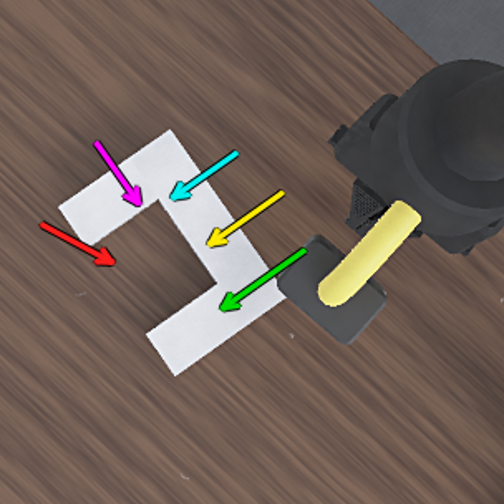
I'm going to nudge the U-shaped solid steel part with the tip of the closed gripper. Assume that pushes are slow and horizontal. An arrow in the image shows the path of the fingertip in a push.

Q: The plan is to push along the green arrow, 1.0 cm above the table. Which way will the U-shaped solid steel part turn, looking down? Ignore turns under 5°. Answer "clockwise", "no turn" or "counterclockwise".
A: clockwise
